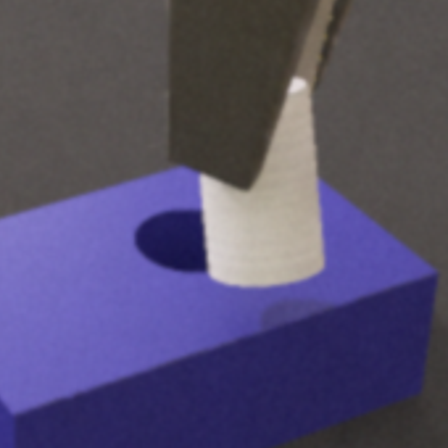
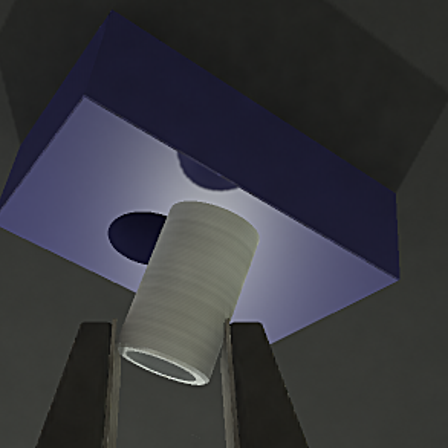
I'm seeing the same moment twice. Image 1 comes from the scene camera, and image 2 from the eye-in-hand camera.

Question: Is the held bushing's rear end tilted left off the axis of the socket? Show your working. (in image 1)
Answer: Tip at (266, 267)
10 mm back along its center line: (261, 207)
If it were straight, that would be at (271, 214)
The difference has a component of 10.2 px left
At about 6.46 px/mm, that's 10.2 / 6.46 = 1.6 mm
Its rear end leans asin(1.6 / 10) = 9° that way, so its tip points right
=> yes
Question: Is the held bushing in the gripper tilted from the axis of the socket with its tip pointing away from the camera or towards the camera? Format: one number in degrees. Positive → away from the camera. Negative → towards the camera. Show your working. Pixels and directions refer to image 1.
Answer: If it were straight, the held bushing would be seen about 56° from end-on
It's seen about 72° from end-on
Its rear end leans 72 - 56 = 16° away from the camera, so its tip points towards the camera
=> -16
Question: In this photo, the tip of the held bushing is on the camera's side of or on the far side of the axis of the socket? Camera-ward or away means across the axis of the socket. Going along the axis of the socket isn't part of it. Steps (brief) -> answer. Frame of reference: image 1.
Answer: Image 1: tip at (266, 267), socket at (191, 240)
Image 2: tip at (214, 226), socket at (150, 240)
Let g be the gap along the axis, d the offset away from image 1's camera, and s the offset to the right in image 1
s ≈ 12.6 mm
In image 1 it looks -3.6 mm out along the axis: 0.83 g + 0.56 d - 0.01 s = -3.6
In image 2 it looks 11.4 mm across the axis (right is positive): -0.87 d - 0.49 s = 11.4
Solving: g = 9.4 mm, d = -20.2 mm
=> camera's side
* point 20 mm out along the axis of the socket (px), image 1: (197, 140)
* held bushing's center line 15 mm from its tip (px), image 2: (187, 295)
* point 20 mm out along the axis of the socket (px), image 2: (135, 314)
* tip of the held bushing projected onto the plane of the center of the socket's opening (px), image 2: (219, 190)
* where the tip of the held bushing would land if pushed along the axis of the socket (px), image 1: (262, 315)
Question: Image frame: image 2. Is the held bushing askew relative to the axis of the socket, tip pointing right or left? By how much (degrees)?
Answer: 11° right
